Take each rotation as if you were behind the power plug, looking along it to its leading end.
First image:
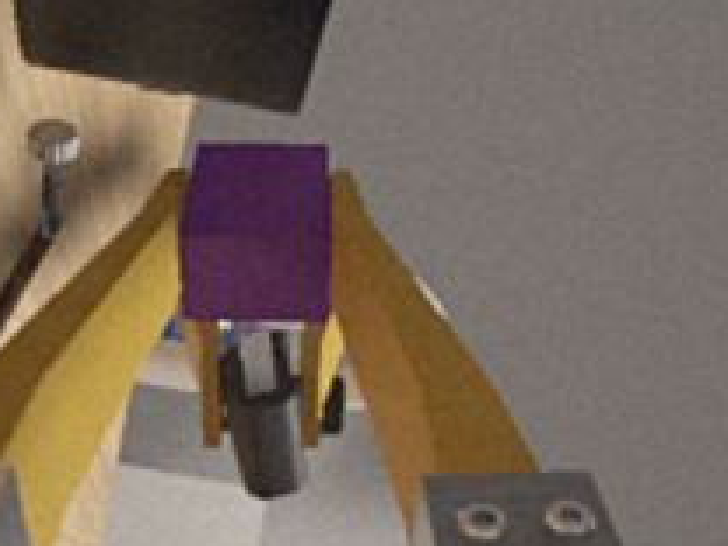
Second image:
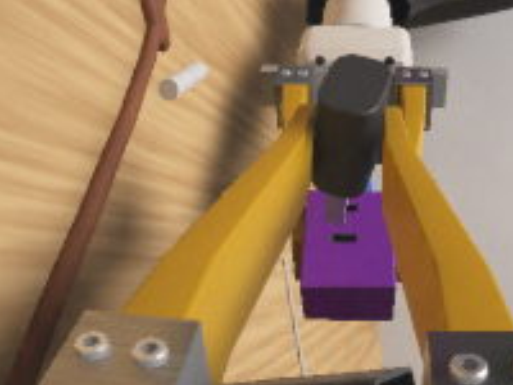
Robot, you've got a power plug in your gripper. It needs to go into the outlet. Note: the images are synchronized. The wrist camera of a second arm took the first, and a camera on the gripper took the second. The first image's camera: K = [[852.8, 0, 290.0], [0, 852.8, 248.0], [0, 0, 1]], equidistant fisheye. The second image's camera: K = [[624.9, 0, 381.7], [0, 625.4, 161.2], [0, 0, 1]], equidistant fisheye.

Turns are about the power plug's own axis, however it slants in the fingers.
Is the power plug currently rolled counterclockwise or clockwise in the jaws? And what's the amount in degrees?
clockwise, 14 degrees
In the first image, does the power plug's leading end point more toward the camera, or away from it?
toward
